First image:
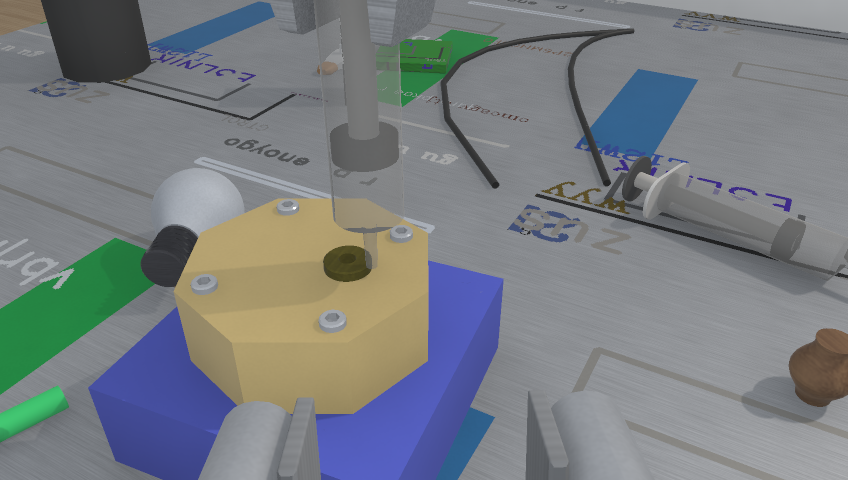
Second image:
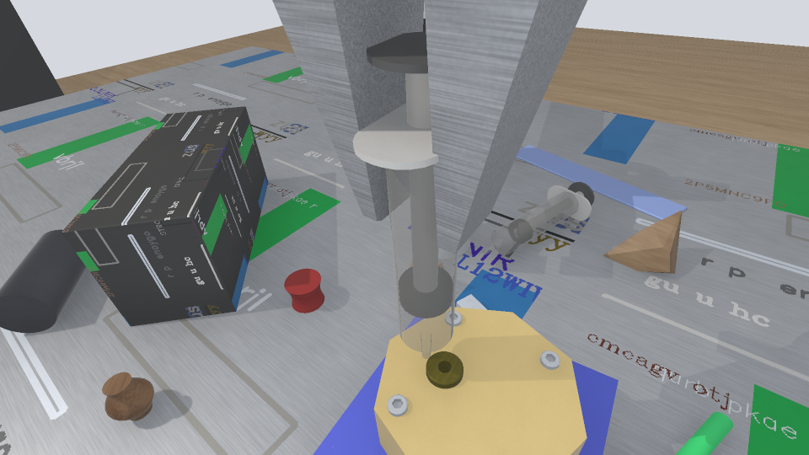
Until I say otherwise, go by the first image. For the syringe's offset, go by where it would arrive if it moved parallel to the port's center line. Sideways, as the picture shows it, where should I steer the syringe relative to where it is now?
Further left
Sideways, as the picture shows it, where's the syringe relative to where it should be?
Too far right
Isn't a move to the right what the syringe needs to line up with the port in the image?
No
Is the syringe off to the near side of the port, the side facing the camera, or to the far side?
near
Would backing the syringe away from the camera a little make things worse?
No
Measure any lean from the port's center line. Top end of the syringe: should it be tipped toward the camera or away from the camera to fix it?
toward
